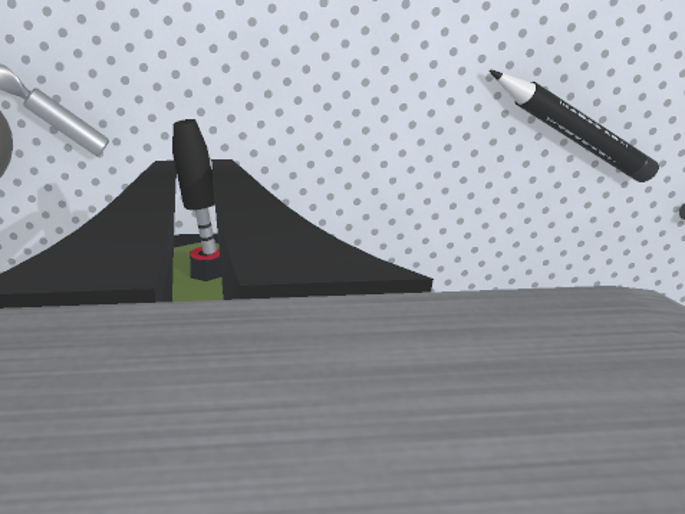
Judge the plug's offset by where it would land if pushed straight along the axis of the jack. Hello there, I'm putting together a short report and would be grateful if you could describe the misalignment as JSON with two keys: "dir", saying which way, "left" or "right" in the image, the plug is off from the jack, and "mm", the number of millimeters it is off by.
{"dir": "right", "mm": 1.3}
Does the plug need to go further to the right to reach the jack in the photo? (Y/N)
N
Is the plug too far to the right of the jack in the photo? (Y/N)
Y
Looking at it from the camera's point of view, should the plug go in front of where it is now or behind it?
behind
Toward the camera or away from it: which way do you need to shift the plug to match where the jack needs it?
Away
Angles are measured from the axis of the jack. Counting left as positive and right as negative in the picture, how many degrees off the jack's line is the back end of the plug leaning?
9°
